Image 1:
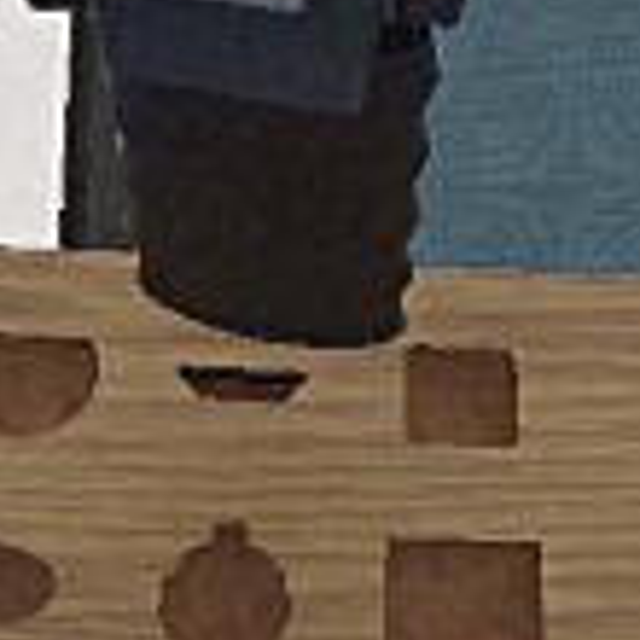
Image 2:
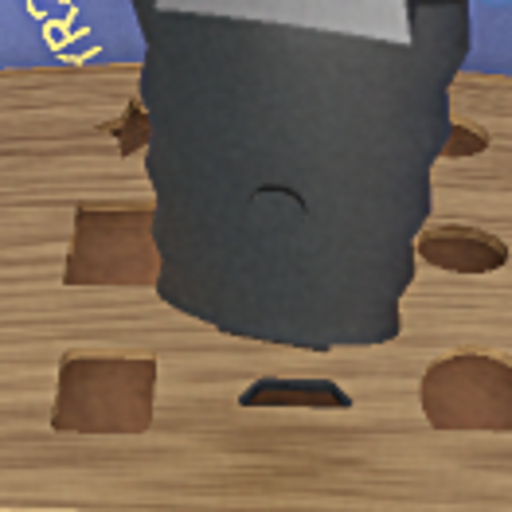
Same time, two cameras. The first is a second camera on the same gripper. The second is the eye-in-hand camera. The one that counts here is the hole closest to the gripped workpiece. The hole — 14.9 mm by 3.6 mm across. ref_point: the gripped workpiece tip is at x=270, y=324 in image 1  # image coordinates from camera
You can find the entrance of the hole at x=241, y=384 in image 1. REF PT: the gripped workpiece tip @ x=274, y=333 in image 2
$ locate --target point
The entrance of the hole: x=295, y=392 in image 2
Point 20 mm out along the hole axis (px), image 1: x=241, y=293
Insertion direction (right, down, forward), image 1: [0.03, 0.59, 0.81]
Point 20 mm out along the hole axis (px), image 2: x=302, y=305
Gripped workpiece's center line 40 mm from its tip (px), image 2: x=294, y=72
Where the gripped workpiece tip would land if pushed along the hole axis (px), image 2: x=272, y=392
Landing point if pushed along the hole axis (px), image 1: x=267, y=386

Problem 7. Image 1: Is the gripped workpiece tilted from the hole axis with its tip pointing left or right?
Right

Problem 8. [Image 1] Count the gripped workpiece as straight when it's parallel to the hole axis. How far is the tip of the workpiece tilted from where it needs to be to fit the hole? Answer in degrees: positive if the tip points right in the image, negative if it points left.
+2°

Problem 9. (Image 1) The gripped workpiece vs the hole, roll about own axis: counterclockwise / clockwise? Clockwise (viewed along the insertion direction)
Clockwise

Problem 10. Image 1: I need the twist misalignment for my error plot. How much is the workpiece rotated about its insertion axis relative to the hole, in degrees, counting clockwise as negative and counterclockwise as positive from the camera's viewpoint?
-11°

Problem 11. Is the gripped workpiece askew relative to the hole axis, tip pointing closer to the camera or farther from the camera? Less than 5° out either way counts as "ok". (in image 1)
ok

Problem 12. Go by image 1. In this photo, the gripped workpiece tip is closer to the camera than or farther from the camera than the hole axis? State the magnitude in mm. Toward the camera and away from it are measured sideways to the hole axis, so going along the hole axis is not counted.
0 mm
